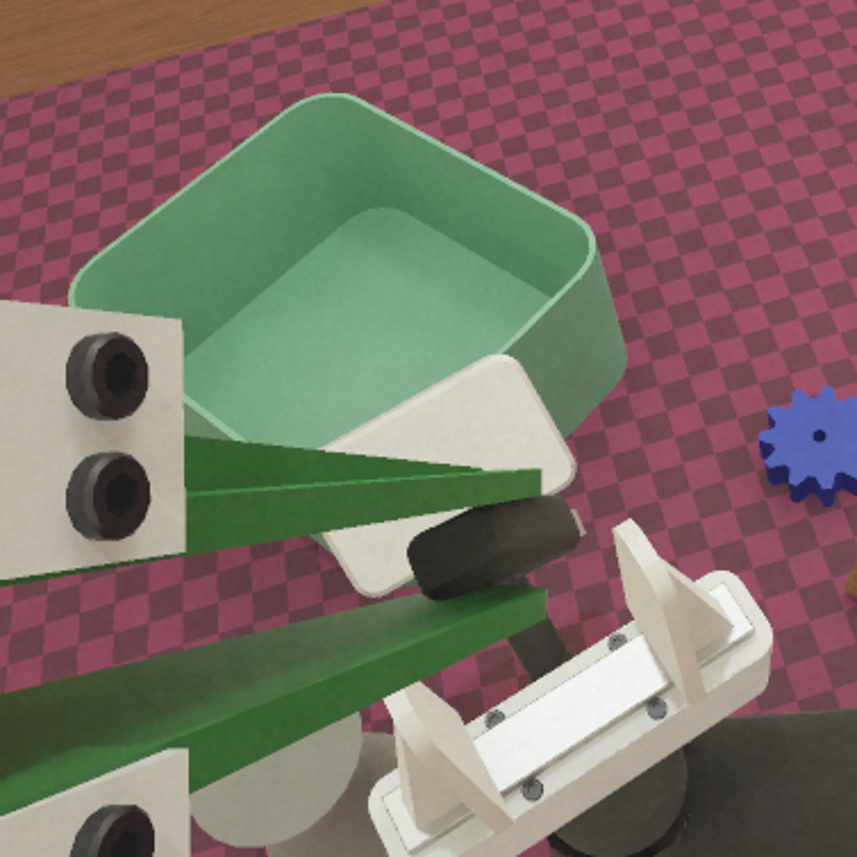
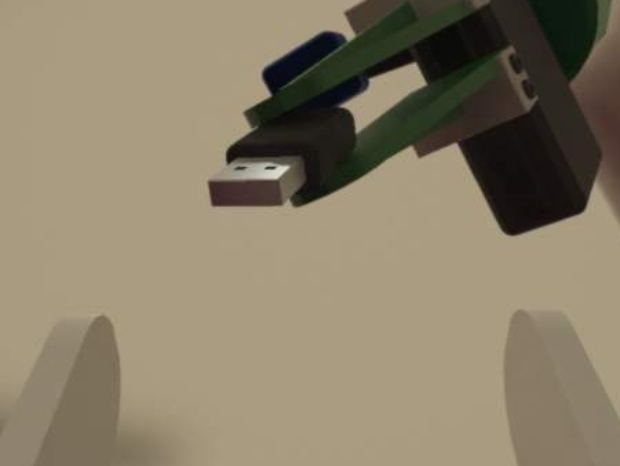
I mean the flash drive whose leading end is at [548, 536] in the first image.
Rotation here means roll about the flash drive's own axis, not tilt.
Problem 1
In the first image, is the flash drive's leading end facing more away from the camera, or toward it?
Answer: Away

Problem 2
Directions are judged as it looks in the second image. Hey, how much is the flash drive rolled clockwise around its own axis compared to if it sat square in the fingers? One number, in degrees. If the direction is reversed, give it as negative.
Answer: 23

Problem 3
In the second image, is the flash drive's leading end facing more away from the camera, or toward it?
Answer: Toward

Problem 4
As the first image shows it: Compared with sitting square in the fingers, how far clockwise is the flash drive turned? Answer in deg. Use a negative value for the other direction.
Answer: -23

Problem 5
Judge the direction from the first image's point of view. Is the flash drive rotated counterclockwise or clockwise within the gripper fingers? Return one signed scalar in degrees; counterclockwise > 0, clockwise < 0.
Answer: 23
